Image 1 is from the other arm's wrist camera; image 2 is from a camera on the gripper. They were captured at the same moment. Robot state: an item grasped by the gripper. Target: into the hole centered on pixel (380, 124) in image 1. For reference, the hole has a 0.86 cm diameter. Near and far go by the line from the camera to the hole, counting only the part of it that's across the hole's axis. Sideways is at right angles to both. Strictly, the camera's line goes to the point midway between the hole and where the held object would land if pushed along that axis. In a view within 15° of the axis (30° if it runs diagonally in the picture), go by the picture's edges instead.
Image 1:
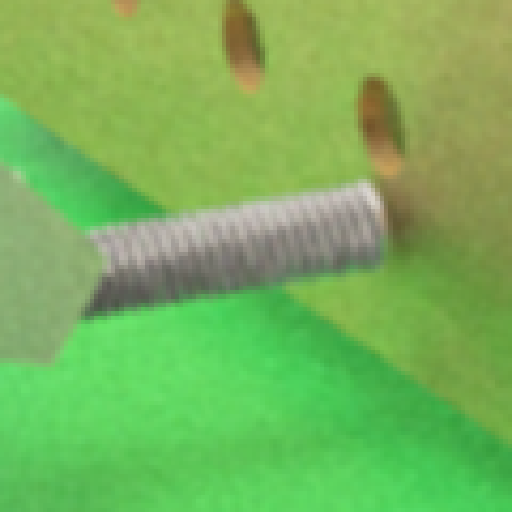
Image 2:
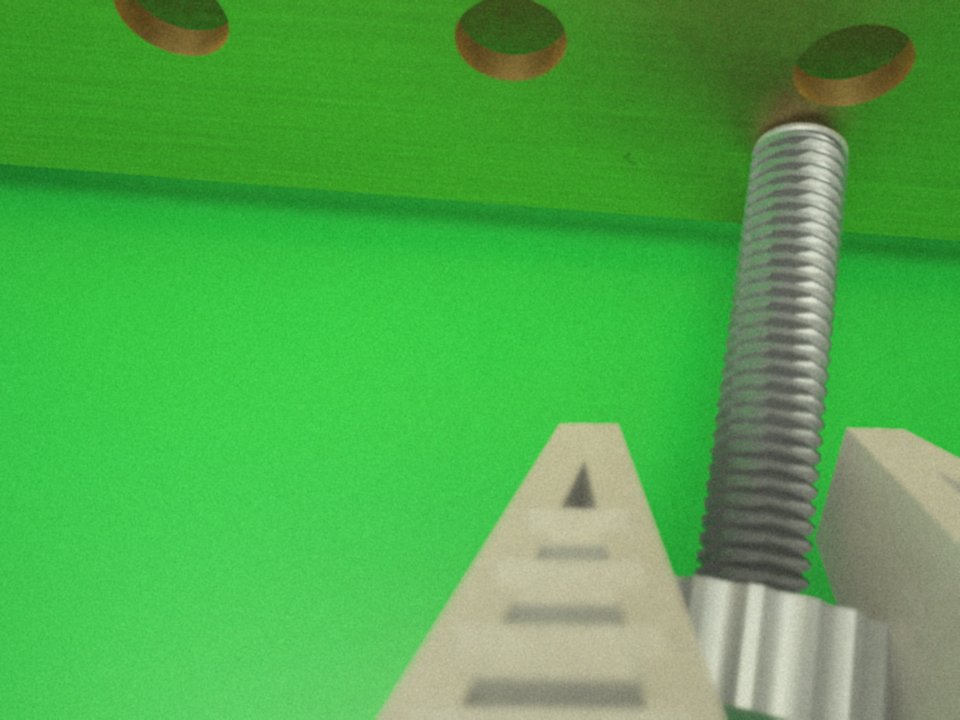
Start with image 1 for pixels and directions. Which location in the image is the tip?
[372, 226]
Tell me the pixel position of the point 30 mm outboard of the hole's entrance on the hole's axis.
[54, 187]
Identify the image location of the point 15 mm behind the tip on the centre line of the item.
[206, 256]
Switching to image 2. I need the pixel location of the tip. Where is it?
[800, 150]
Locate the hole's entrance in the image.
[853, 67]
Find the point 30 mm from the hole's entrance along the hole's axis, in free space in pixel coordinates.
[893, 438]
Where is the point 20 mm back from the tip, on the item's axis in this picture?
[776, 360]
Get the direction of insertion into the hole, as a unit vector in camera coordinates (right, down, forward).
[0.08, -0.91, 0.40]
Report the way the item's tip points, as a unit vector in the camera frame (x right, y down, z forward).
[0.22, -0.90, 0.37]
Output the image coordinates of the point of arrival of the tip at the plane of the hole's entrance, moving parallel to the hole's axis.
[800, 144]
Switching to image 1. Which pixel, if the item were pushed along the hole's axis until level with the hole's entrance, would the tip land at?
[379, 225]
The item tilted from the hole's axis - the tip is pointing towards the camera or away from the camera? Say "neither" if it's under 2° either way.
towards
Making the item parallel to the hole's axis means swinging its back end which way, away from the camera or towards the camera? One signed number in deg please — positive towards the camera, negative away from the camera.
8
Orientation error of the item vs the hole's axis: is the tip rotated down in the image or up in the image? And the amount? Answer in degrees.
1° down
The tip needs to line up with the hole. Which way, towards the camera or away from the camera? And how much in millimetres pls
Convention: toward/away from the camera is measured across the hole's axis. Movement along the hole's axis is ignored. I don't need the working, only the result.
4 mm towards
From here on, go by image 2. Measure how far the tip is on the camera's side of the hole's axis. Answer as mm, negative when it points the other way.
-8
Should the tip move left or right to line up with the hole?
right
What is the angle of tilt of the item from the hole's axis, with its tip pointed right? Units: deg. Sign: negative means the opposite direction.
8
